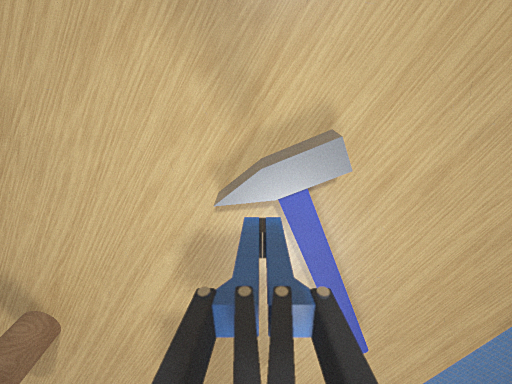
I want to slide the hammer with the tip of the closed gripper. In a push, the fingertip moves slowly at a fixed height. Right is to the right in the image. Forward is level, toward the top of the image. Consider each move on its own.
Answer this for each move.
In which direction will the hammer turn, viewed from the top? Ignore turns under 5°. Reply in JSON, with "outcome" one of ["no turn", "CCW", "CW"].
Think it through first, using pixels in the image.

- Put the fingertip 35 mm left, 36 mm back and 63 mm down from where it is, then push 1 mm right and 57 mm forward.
Center of mass: (294, 185)
Path: (223, 225) to (220, 164)
Looking along the push, its line passes 60 mm left of the center of mass.
Pushing on the left turns it clockwise.
Answer: {"outcome": "CW"}

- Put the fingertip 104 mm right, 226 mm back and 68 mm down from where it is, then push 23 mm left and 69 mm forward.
Center of mass: (294, 185)
Path: (345, 357) to (333, 316)
Looking along the push, its line passes 1 mm right of the center of mass.
That leaves almost no lever to turn it.
Answer: {"outcome": "no turn"}
